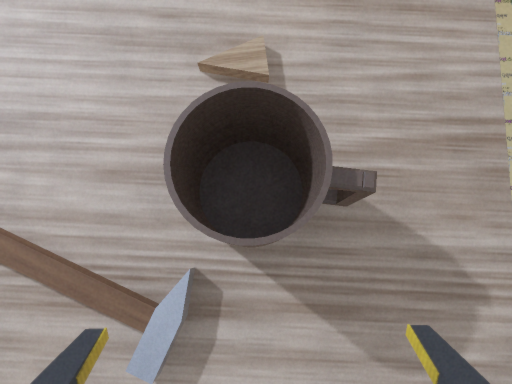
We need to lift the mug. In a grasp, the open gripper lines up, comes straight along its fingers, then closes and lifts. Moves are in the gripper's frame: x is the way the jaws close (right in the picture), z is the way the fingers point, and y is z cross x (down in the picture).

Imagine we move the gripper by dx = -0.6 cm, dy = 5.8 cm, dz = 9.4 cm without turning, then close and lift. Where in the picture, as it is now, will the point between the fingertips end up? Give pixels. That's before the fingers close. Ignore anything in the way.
[246, 295]

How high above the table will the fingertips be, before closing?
4.0 cm

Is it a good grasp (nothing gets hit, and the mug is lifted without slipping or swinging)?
No.
